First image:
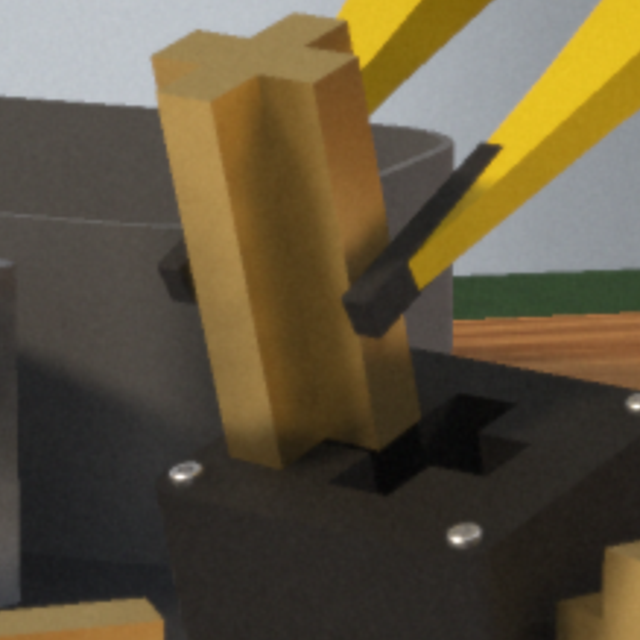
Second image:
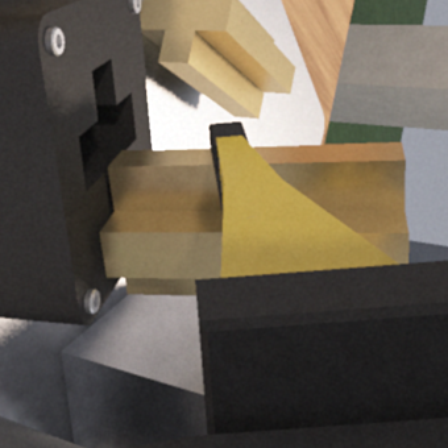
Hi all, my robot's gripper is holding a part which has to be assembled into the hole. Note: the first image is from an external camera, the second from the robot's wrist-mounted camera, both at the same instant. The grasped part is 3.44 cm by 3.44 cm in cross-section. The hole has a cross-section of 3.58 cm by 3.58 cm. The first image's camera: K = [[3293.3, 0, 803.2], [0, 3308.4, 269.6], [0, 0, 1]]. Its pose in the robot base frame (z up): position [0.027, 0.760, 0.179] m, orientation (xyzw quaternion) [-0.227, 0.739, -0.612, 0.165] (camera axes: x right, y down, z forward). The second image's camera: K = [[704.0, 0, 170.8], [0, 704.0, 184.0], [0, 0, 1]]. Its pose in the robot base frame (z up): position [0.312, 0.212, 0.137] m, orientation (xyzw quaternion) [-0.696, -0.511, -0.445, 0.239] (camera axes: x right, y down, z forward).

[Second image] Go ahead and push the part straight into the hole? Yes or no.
No. Tilt the part's tail end 2° down in the image, pivoting on its tip. Move the part 20.7 mm up in the image and 8.5 mm towards the camera. Then push it straight in.
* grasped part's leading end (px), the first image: (321,415)
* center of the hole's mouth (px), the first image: (424,442)
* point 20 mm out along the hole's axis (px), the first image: (406,334)
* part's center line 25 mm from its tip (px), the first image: (296,284)
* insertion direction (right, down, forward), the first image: [0.10, 0.91, 0.40]
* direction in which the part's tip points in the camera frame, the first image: [0.10, 0.89, 0.44]
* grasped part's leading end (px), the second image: (124,222)
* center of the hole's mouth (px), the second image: (110,138)
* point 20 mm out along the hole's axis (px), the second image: (191,138)
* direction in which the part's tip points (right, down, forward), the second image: [-0.97, 0.02, 0.25]
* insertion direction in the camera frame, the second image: [-0.96, -0.03, 0.28]
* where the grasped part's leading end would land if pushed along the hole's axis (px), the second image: (120,222)
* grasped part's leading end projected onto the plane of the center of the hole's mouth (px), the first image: (322,421)
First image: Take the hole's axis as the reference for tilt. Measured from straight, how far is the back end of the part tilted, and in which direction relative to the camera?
3°, toward the camera
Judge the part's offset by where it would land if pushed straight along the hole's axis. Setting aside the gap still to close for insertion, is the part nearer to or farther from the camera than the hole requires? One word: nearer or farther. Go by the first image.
farther
